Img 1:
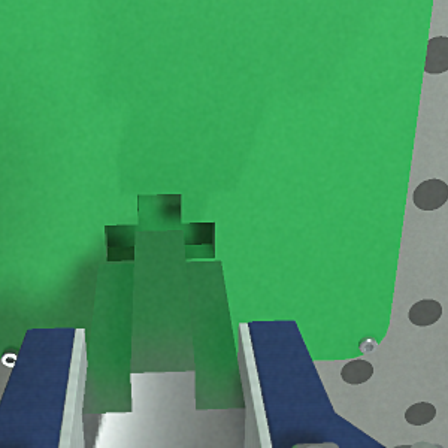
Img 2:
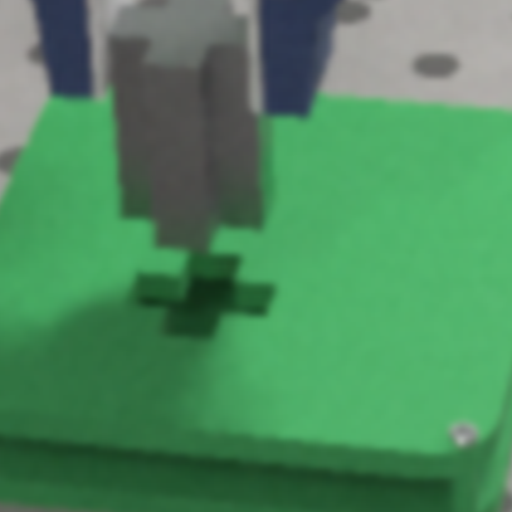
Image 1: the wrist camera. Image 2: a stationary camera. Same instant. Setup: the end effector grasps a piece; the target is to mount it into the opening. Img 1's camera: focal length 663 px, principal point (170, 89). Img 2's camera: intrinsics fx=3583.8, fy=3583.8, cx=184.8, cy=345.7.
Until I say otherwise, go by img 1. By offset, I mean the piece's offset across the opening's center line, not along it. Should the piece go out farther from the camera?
Yes
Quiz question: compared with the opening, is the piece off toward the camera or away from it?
Toward it
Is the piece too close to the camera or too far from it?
Too close
